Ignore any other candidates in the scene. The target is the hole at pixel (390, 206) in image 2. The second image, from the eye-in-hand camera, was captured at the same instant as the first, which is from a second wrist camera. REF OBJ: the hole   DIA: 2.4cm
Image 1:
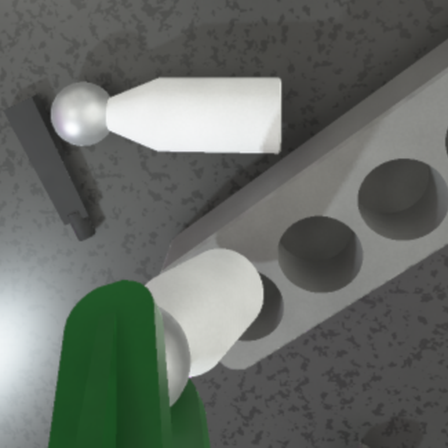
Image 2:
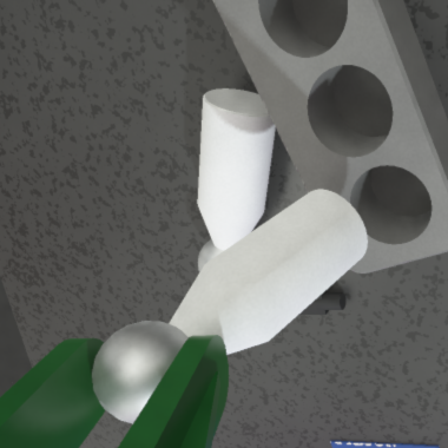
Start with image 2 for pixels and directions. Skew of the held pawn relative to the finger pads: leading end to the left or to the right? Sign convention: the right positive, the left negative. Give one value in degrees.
35
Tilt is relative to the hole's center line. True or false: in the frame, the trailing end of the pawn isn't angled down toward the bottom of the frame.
False
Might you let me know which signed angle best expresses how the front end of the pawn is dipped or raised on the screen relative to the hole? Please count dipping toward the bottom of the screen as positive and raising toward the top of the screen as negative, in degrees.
-8°
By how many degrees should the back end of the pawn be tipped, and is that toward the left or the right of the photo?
18°, toward the right.
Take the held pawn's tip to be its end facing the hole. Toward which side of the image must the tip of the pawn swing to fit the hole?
Left
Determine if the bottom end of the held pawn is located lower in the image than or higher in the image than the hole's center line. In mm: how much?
lower, 2.6 mm
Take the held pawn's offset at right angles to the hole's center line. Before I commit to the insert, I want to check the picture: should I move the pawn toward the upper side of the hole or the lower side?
Move it toward the upper side in the picture.
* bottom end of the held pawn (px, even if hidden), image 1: (223, 289)
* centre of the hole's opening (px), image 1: (243, 305)
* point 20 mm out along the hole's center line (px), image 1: (241, 343)
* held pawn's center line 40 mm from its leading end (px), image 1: (174, 327)
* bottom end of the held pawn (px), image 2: (334, 226)
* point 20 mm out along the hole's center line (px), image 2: (369, 236)
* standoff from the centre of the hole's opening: 12.5 mm
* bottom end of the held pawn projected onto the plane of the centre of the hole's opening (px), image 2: (348, 209)
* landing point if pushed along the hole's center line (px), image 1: (225, 269)
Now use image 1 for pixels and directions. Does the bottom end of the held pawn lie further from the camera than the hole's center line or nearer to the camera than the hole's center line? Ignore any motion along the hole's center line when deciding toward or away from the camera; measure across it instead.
nearer
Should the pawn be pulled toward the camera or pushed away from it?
pushed
